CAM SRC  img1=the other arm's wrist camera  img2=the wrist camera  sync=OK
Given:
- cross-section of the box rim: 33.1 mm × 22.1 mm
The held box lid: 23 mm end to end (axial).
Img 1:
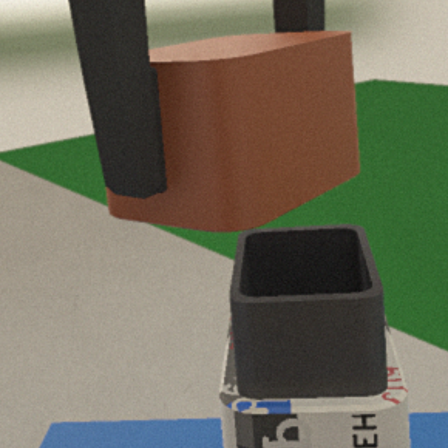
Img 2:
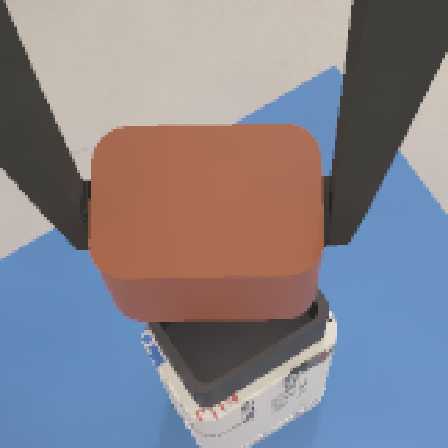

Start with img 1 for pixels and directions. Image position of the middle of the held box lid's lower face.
[239, 190]
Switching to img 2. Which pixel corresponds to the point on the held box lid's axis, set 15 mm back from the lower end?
[209, 219]
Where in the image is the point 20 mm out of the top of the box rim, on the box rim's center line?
[233, 278]
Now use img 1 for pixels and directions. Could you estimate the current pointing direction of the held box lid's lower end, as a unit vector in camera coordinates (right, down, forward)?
[0.09, 0.98, 0.16]
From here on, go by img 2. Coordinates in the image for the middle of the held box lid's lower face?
[214, 252]
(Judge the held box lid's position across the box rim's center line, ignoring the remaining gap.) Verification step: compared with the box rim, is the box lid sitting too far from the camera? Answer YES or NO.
YES
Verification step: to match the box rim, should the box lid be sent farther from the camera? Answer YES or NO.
NO
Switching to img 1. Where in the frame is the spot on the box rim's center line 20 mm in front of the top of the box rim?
[294, 136]
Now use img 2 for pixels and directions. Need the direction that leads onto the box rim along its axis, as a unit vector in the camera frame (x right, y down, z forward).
[0.02, 0.23, 0.97]
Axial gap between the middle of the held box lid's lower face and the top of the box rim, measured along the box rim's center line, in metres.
0.0115 m
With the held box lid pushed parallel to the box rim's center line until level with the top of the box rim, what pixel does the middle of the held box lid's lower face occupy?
[217, 272]
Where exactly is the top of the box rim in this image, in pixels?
[237, 311]
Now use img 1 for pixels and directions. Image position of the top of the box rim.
[302, 258]
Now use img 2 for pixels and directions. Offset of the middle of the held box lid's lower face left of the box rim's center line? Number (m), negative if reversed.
0.0028
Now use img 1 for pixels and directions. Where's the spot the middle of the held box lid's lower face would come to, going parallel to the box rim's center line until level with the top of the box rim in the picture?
[245, 259]
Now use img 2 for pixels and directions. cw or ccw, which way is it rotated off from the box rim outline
cw
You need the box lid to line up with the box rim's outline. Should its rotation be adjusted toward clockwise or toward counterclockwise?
It should be adjusted toward counterclockwise.
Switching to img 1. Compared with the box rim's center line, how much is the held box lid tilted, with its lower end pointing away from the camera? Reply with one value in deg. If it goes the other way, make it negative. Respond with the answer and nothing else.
-0.6
